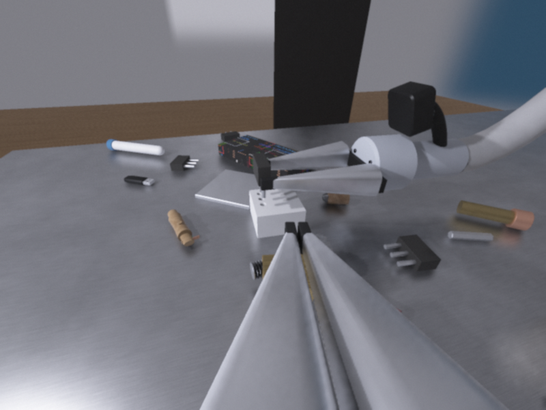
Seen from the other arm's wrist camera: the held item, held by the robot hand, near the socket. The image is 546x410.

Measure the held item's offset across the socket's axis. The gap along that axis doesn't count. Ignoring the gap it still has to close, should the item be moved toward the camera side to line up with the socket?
No
